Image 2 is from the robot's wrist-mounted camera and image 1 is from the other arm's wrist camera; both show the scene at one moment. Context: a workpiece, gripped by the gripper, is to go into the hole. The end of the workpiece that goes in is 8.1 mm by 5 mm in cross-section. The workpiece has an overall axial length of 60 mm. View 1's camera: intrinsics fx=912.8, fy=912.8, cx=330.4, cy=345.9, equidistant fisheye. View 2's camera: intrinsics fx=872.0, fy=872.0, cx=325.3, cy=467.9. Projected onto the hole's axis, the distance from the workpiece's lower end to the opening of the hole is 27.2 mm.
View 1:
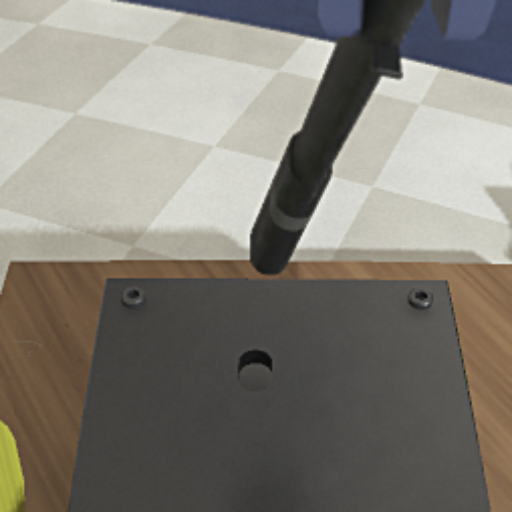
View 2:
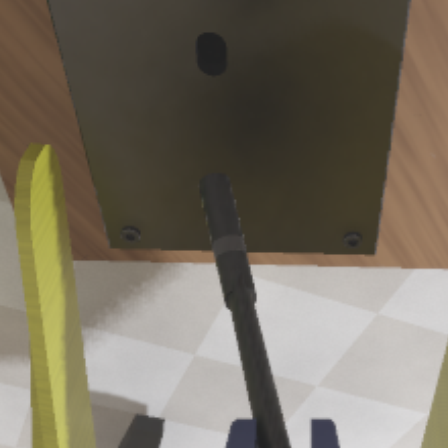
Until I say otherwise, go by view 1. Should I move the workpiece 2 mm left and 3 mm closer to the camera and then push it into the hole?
Not yet. That move goes the wrong way. Swing the workpiece's rear end 13.6 deg left and 16.0 deg farther from the camera, pivoting on its tip. Move the workpiece 2 mm left and 3 mm farther from the camera. Then guide it straight in.
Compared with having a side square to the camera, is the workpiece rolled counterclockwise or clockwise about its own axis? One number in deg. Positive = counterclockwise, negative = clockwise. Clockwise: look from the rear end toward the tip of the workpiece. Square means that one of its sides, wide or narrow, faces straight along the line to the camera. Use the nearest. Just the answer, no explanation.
20.0
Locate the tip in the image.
(267, 250)
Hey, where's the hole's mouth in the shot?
(255, 370)
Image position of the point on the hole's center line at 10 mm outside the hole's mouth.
(255, 324)
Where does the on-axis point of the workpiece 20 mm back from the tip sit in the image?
(311, 155)
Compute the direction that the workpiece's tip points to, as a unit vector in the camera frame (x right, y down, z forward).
[-0.30, 0.44, 0.85]
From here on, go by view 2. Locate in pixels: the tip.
(214, 186)
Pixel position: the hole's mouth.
(211, 54)
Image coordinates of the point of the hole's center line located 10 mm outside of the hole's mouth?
(208, 94)
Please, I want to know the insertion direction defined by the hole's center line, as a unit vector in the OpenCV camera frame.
[-0.01, -0.88, 0.47]
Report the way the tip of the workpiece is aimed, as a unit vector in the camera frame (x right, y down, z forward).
[-0.23, -0.95, 0.19]
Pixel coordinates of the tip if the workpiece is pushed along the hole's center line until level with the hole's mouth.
(223, 72)
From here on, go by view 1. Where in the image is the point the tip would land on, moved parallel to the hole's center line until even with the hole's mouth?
(266, 386)
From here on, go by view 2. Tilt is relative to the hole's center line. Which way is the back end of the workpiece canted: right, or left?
It's canted right.
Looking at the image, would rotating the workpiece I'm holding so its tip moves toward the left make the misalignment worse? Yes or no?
Yes
